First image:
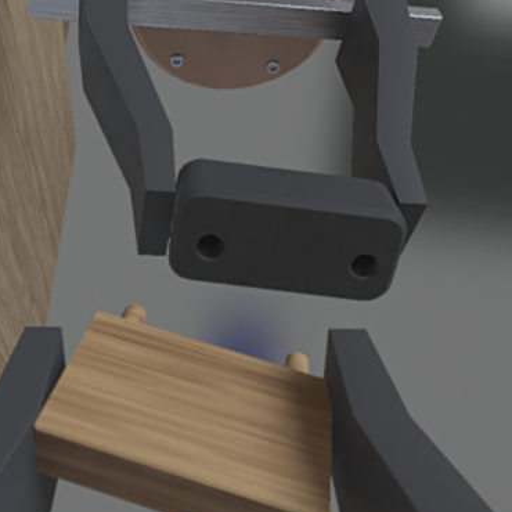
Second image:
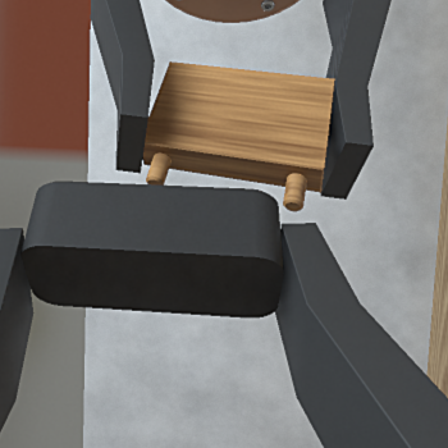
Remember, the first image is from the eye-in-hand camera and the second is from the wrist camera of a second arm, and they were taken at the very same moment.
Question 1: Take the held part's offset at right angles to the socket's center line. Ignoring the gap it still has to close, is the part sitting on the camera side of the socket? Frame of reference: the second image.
No

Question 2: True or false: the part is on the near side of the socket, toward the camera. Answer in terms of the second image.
False

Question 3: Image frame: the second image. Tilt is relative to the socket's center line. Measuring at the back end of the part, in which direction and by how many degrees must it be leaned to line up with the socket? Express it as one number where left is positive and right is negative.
+11.1°

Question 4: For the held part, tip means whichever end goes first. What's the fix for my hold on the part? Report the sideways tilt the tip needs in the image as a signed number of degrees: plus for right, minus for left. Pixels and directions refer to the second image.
11.1°

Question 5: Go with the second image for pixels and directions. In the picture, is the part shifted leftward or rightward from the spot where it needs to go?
It's shifted rightward.

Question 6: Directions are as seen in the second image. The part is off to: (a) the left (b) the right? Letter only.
b

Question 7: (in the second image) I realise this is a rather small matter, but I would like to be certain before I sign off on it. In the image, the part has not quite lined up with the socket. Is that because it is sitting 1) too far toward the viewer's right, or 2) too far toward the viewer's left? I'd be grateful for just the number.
1
